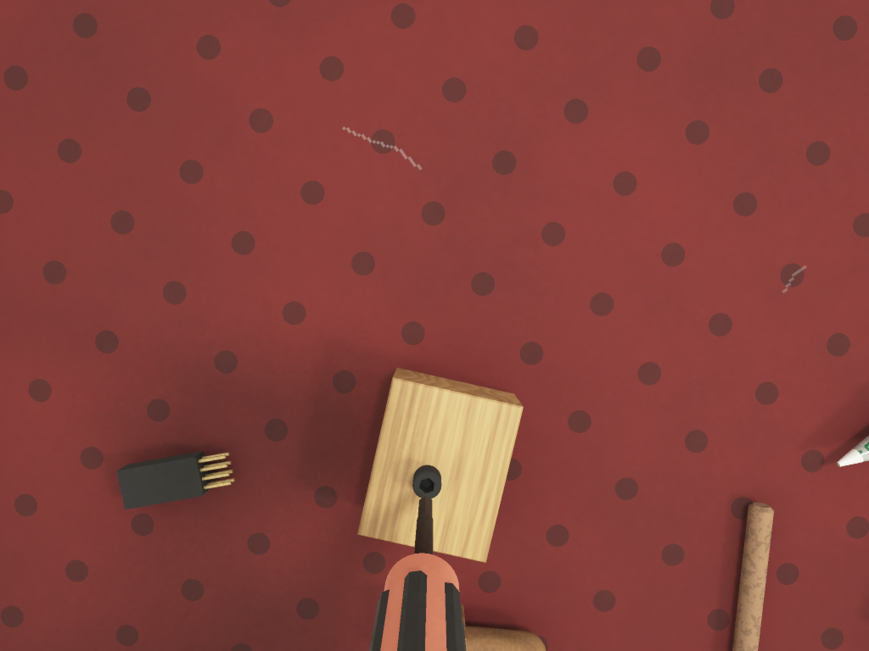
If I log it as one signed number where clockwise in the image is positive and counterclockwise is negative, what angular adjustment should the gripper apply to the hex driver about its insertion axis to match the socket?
13°
